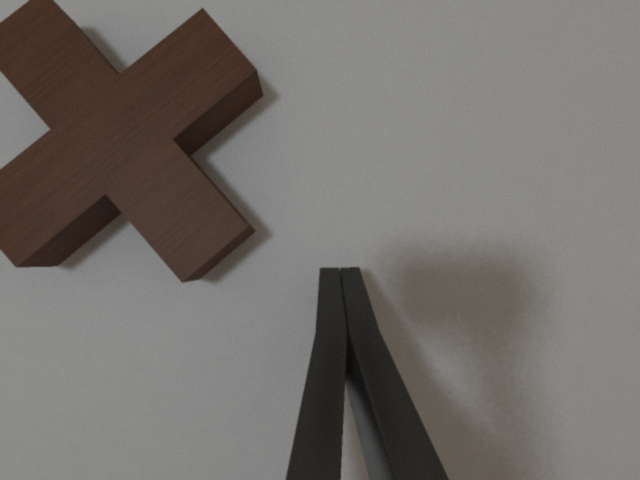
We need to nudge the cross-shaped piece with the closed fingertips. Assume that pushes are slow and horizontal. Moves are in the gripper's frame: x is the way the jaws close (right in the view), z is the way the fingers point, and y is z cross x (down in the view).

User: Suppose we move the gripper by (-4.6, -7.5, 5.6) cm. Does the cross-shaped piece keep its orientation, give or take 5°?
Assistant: No

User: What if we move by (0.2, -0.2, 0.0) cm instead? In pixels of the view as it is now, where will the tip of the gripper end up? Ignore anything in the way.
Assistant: (344, 287)
